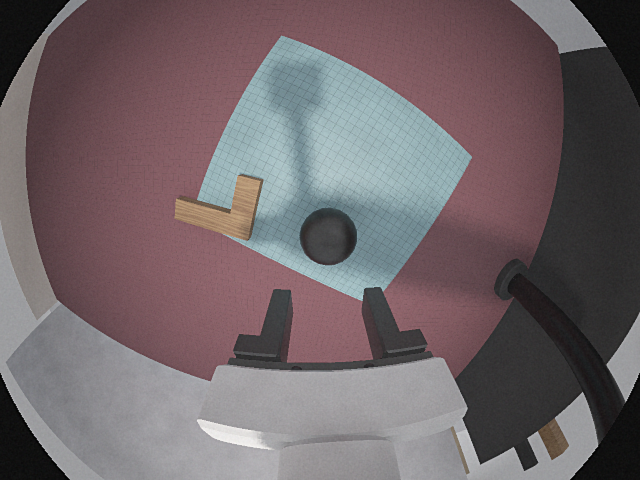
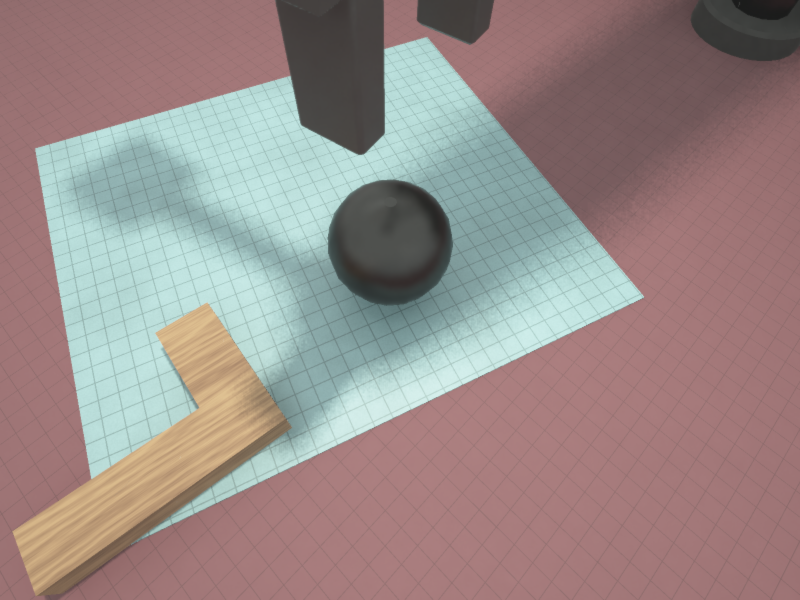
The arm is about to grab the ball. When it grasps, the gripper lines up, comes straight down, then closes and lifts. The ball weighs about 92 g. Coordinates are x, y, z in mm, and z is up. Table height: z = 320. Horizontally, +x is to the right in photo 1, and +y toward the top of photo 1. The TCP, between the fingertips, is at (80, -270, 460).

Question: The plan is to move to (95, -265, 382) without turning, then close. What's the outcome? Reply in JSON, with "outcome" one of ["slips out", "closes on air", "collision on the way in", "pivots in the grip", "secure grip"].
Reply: {"outcome": "slips out"}
